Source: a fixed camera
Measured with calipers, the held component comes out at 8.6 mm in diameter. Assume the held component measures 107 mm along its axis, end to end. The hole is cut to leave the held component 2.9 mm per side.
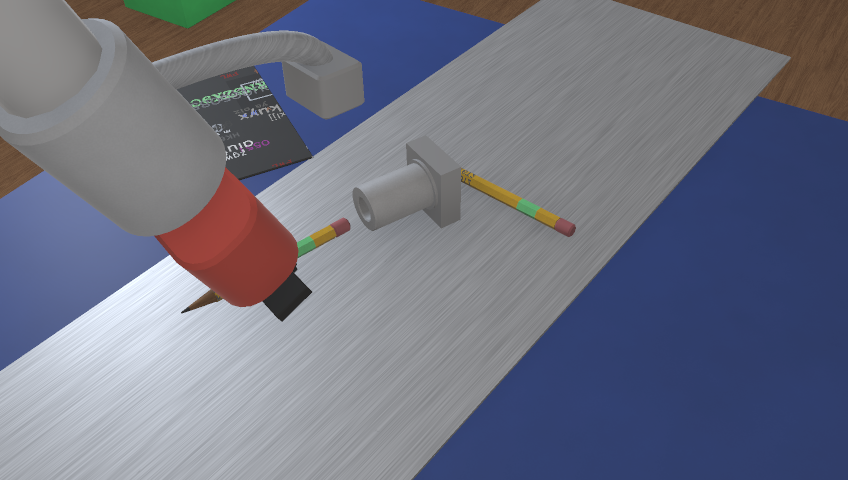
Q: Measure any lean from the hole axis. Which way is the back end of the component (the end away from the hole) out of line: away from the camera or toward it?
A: Toward it
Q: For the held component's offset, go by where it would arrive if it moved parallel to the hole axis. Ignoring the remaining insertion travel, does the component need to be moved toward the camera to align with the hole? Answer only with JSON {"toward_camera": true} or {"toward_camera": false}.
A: {"toward_camera": true}
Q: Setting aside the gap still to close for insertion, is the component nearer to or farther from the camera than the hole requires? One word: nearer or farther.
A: farther
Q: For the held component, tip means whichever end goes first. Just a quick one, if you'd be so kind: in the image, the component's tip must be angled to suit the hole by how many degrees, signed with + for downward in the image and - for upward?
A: +5°
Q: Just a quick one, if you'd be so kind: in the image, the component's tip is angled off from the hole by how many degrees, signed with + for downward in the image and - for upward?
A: -5°
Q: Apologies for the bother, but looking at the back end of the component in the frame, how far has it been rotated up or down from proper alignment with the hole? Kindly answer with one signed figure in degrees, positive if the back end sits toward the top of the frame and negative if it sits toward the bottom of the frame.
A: -5°
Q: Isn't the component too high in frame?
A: No
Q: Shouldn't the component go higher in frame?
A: Yes
